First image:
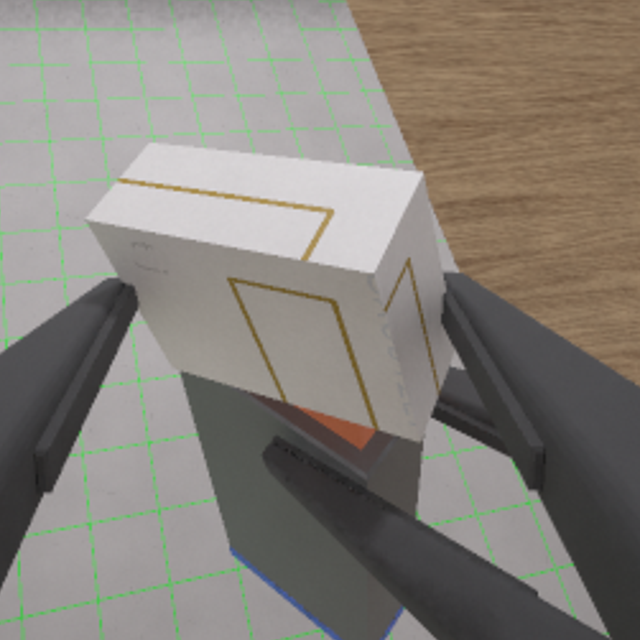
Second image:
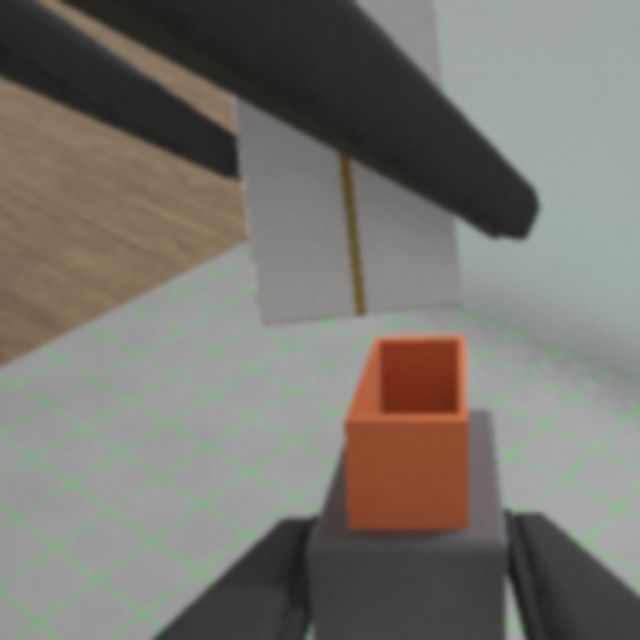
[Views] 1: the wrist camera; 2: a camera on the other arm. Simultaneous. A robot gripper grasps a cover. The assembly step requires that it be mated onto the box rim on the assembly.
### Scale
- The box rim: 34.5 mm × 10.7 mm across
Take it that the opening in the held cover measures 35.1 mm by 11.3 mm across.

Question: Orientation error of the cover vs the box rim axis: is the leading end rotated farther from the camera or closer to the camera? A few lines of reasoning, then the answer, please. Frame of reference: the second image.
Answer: If it were straight, the cover would be seen about 79° from end-on
It's seen about 89° from end-on
Its back end leans 89 - 79 = 10° farther from the camera, so its leading end points closer to the camera
Answer: closer

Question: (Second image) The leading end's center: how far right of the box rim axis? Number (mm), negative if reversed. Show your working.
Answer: Leading end at (341, 314), box rim at (414, 371)
Gap along the axis ≈ 7.8 mm
Pushed straight on, it lands at (344, 395)
Its miss has a component of 69.8 px left
Scale that way ≈ 10.1 px/mm
Offset = 69.8 / 10.1 = 6.9 mm
Answer: -6.9

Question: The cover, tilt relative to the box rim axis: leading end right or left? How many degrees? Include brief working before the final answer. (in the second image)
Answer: Leading end at (341, 314)
10 mm back along its center line: (329, 205)
If it were straight, that would be at (336, 205)
The difference has a component of 7.9 px left
At about 11.0 px/mm, that's 7.9 / 11.0 = 0.7 mm
Its back end leans asin(0.7 / 10) = 4° that way, so its leading end points right
Answer: 4 deg right

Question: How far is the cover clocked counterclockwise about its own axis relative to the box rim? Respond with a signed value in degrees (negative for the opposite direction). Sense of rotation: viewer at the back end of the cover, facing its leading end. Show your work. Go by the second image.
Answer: Across its leading end, its midline runs from (259, 323) to (421, 306)
Matched to the box rim, that would run from (261, 322) to (422, 306)
So it's rolled about 12° counterclockwise
Answer: 12

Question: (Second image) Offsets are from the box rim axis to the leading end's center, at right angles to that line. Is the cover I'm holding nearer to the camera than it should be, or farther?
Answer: It's nearer than it should be.

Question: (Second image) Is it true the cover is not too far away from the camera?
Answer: Yes

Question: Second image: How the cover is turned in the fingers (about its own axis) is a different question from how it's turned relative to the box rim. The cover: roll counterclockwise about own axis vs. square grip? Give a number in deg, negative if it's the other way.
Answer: -27
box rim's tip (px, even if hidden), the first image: (289, 333)
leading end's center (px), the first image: (307, 358)
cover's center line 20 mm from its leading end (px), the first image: (270, 265)
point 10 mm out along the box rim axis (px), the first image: (285, 293)
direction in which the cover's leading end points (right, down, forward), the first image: [0.28, 0.73, 0.62]
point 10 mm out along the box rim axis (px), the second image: (411, 274)
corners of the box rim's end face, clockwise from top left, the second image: (375, 336), (465, 335), (467, 420), (343, 421)
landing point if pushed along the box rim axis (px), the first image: (310, 389)

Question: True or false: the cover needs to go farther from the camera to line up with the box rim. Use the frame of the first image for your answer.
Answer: True

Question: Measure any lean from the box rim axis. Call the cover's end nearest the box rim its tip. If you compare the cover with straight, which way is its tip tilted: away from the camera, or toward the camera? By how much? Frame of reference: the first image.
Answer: Toward the camera, 3 degrees

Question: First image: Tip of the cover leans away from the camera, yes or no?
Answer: No
